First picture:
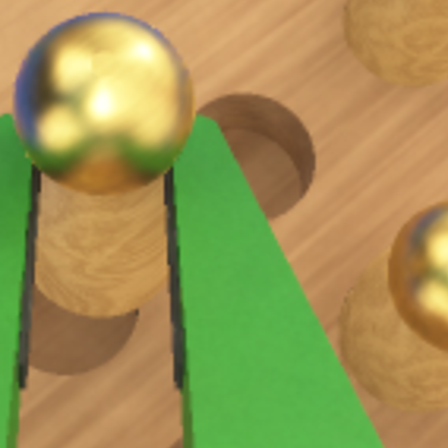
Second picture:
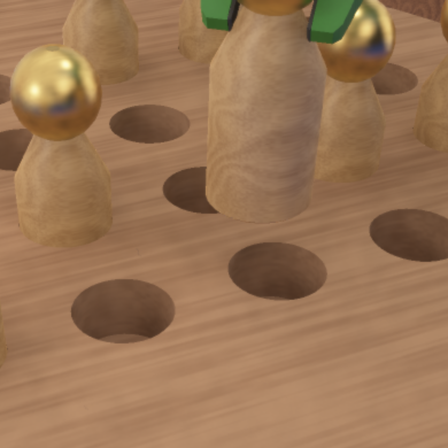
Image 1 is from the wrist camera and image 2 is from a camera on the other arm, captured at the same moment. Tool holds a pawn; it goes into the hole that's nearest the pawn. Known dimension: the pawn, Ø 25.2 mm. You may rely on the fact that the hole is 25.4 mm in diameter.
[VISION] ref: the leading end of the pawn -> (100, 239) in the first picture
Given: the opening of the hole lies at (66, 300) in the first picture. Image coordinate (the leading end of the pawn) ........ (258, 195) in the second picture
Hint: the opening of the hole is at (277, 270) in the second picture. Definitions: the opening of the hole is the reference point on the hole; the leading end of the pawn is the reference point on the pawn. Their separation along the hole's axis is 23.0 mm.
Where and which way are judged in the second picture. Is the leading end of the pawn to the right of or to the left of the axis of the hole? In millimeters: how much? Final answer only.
left, 6 mm

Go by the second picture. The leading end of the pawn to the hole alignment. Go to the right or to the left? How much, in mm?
right, 6 mm

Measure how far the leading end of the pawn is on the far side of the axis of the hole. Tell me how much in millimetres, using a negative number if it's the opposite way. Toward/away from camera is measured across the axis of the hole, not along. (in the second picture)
-3

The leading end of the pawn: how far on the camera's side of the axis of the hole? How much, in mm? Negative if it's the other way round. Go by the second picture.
3
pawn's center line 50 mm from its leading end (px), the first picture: (103, 117)
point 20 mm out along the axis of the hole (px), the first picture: (64, 267)
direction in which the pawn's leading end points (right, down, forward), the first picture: [-0.02, 0.49, 0.87]
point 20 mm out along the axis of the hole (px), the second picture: (284, 202)
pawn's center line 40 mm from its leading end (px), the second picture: (271, 27)
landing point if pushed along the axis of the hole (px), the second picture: (251, 274)
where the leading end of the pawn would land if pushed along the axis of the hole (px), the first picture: (100, 279)
